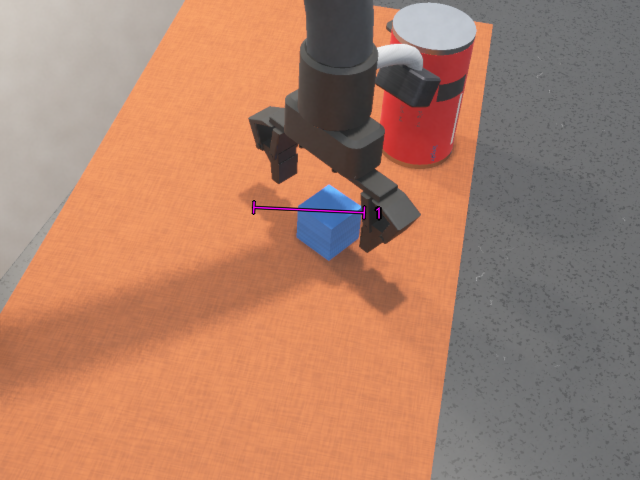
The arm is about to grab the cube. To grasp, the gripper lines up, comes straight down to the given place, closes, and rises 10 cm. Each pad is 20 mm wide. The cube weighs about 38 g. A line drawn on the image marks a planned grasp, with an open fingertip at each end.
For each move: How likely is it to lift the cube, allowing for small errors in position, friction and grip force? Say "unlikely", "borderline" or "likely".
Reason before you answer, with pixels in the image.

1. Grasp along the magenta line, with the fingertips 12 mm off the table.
Open fingertips: [253, 207] and [364, 212]
Way in: clear.
The fingers overlap it by 23 mm from their tips.
They meet a corner or a slope.
That's too steep for friction to hold.
Answer: unlikely
